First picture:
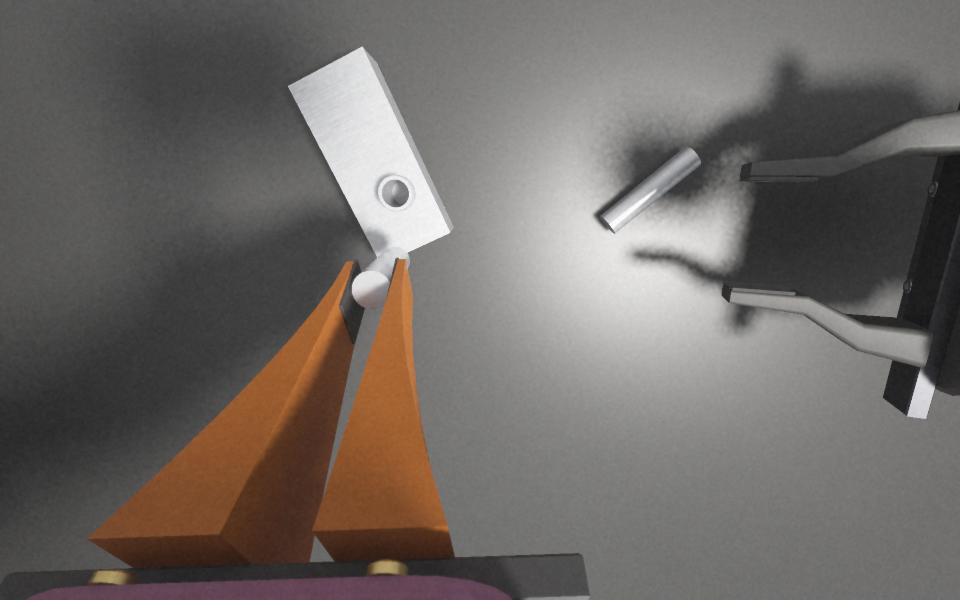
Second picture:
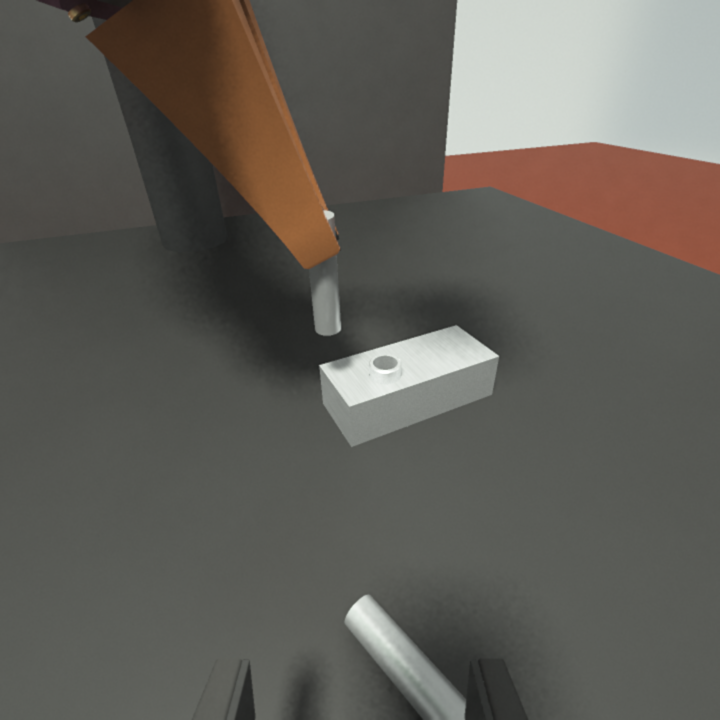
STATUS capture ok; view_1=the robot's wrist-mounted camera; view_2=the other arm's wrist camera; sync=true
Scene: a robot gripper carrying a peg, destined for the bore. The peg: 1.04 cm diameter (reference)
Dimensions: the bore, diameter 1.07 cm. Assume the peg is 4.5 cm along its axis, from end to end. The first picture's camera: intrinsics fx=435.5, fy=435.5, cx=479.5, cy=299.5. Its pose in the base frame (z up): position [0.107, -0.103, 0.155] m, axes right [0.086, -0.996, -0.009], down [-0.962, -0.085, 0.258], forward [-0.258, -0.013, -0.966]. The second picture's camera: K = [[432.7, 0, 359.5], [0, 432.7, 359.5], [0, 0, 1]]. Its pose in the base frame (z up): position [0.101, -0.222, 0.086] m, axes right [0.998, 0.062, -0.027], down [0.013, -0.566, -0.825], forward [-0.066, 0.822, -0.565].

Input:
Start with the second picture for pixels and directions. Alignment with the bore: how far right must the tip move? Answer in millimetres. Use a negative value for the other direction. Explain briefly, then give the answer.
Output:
Tip at (328, 328), bore at (385, 362)
Gap along the axis ≈ 19.6 mm
Pushed straight in, it lands at (331, 368)
Its miss has a component of 54.2 px left
Scale that way ≈ 2.34 px/mm
Offset = 54.2 / 2.34 = 23.2 mm
Answer: 23.2

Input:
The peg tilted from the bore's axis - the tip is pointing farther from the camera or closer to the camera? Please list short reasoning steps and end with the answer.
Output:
If it were straight, the peg would be seen about 60° from end-on
It's seen about 57° from end-on
Its rear end leans 60 - 57 = 3° closer to the camera, so its tip points farther from the camera
Answer: Farther

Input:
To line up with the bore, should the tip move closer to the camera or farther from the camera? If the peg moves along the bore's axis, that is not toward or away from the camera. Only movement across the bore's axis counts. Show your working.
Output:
Tip at (328, 328), bore at (385, 362)
Gap along the axis ≈ 19.6 mm
Pushed straight in, it lands at (331, 368)
Its miss has a component of 3.7 px closer to the camera
Scale that way ≈ 1.35 px/mm
Offset = 3.7 / 1.35 = 2.7 mm
Answer: Farther
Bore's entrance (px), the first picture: (395, 193)
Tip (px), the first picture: (395, 260)
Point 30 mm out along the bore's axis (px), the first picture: (377, 195)
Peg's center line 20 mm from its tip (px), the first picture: (386, 271)
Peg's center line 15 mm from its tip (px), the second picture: (325, 295)
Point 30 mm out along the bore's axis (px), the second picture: (385, 299)
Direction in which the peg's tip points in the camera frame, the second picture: [0.02, 0.79, 0.61]
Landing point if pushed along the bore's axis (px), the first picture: (404, 252)
